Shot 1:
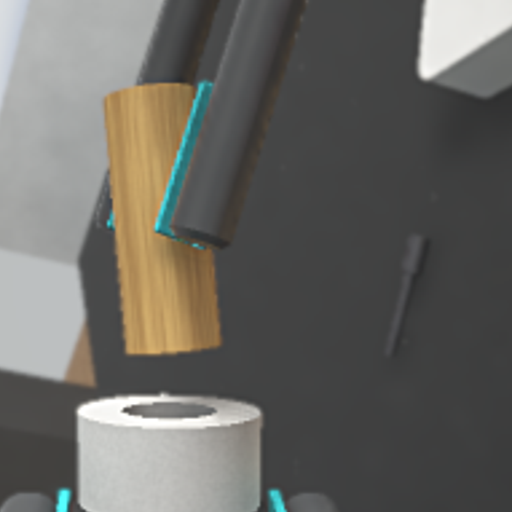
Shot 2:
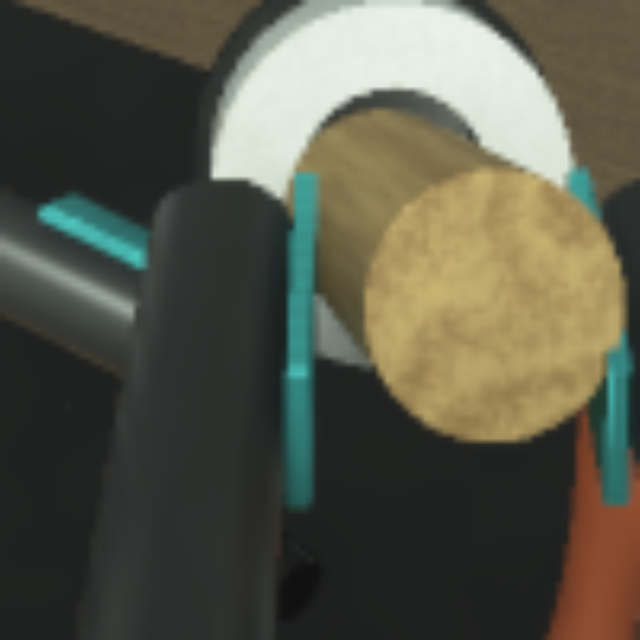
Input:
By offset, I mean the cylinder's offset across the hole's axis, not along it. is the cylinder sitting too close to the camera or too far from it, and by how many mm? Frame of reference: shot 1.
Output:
too close to the camera, 2 mm
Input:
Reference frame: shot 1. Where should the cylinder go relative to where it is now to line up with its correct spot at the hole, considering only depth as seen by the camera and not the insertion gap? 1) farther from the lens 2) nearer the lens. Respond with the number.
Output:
1
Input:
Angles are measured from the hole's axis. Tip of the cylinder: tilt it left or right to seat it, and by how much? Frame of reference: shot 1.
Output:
Left by 5.5°
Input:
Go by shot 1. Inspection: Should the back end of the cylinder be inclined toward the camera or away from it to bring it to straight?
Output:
The back end should be inclined 2.2° toward the camera.
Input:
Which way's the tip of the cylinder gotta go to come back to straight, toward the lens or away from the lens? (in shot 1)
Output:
Away
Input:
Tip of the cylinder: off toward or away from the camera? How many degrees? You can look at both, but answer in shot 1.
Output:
Toward, 2.2°
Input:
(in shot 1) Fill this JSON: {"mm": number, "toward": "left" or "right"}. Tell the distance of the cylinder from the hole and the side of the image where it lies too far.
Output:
{"mm": 1, "toward": "right"}
